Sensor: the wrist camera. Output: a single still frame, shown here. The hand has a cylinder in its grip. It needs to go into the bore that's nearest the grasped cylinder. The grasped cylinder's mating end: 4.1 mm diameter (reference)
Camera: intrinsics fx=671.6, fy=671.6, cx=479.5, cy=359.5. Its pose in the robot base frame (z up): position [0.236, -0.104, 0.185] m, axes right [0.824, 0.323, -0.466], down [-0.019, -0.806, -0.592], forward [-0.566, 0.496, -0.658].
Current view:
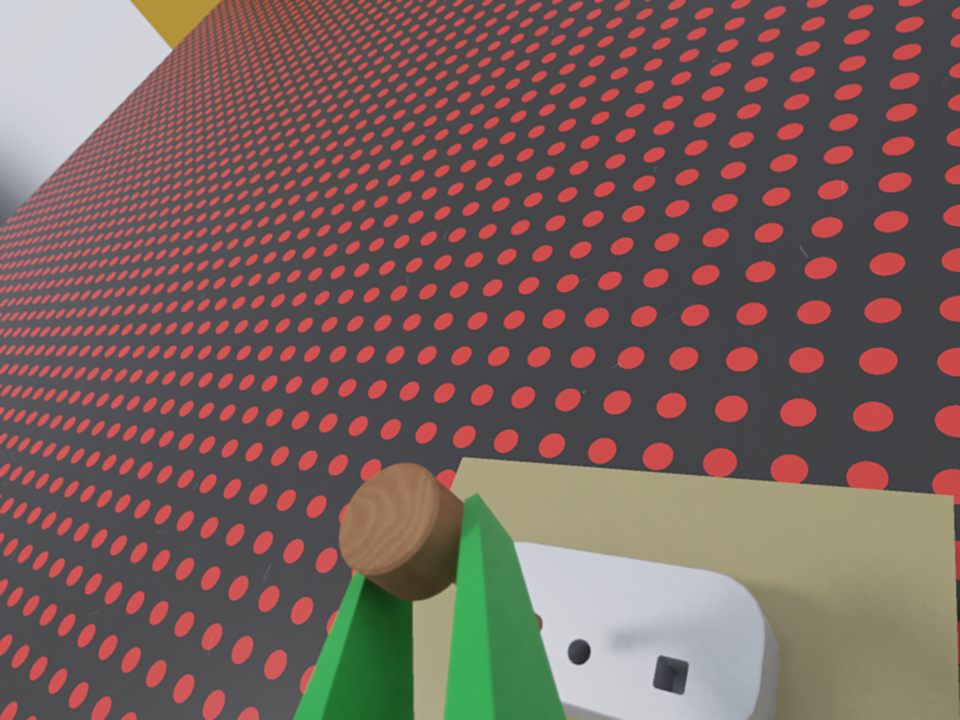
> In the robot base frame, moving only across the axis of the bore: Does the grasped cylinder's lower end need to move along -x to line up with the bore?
No

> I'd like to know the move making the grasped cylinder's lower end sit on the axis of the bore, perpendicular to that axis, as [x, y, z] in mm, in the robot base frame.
[2.8, 0.5, 0.0]

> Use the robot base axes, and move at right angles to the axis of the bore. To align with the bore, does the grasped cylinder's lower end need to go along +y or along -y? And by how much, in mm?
0.5 mm +y

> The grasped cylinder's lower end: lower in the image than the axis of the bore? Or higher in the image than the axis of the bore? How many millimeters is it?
0.5 mm higher

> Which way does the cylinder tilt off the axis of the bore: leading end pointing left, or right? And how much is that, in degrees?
1 degree right

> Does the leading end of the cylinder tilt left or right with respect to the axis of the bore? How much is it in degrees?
1 degree right

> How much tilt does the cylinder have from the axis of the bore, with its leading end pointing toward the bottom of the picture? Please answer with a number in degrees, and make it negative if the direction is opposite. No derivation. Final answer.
0
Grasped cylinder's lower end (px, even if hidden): (533, 626)
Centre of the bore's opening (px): (578, 651)
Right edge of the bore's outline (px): (590, 649)
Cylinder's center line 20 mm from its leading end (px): (477, 583)
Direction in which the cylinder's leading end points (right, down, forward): [0.48, 0.58, 0.66]

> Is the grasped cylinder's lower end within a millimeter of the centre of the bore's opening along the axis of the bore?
No
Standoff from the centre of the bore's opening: 13.9 mm
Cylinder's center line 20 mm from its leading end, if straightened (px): (479, 582)
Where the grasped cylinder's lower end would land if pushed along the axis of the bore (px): (564, 651)
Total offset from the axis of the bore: 2.8 mm
